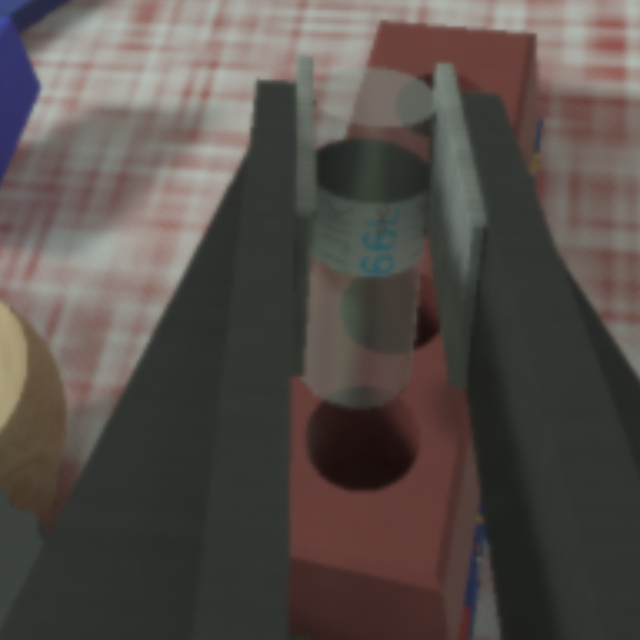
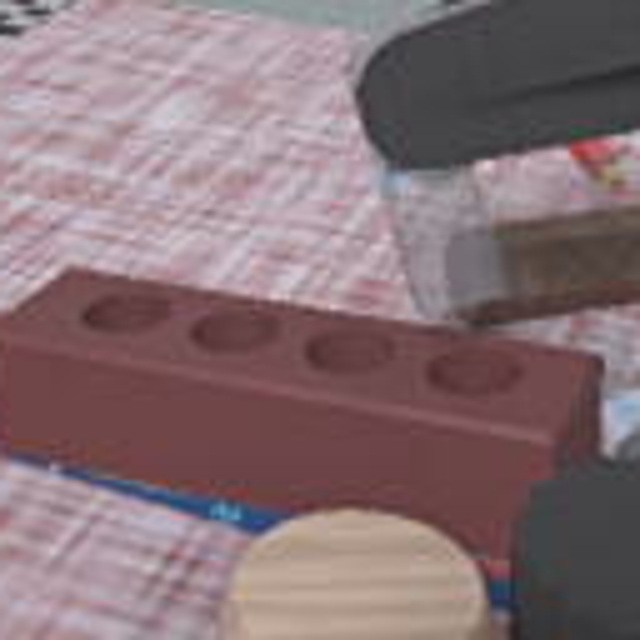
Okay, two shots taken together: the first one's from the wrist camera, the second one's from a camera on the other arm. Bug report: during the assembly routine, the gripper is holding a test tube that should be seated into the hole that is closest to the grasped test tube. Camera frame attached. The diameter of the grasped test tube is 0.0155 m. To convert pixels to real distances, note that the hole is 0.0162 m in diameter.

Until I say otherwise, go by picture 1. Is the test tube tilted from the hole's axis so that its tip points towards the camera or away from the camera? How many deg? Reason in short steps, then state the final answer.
Tip at (352, 372)
30 mm back along its center line: (367, 180)
If it were straight, that would be at (328, 226)
The difference has a component of 48.9 px away from the camera
At about 6.23 px/mm, that's 48.9 / 6.23 = 7.8 mm
Its rear end leans asin(7.8 / 30) = 15° that way, so its tip points towards the camera
=> Towards, 15°
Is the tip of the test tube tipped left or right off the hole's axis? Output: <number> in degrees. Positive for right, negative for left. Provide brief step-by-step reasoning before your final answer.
Tip at (352, 372)
30 mm back along its center line: (367, 180)
If it were straight, that would be at (328, 226)
The difference has a component of 46.9 px right
At about 8.05 px/mm, that's 46.9 / 8.05 = 5.8 mm
Its rear end leans asin(5.8 / 30) = 11° that way, so its tip points left
=> -11
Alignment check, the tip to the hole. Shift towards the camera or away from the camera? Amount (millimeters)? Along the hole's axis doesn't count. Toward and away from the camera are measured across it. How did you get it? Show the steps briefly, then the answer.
Picture 1: tip at (352, 372), hole at (362, 437)
Picture 2: tip at (463, 300), hole at (474, 371)
Let g be the gap along the axis, d the offset away from picture 1's camera, and s the offset to the right in picture 1
s ≈ 0.1 mm
In picture 1 it looks 8.2 mm out along the axis: 0.53 g + 0.85 d = 8.2
In picture 2 it looks 11.3 mm out along the axis: 0.87 g - 0.01 d + 0.49 s = 11.3
Solving: g = 13.0 mm, d = 1.6 mm
=> Towards, 1.6 mm
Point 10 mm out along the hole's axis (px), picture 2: (473, 317)
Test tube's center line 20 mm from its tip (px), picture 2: (428, 182)
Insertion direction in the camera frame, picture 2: [0.03, 0.93, 0.37]
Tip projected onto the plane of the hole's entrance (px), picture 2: (464, 371)
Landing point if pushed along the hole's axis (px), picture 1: (361, 426)
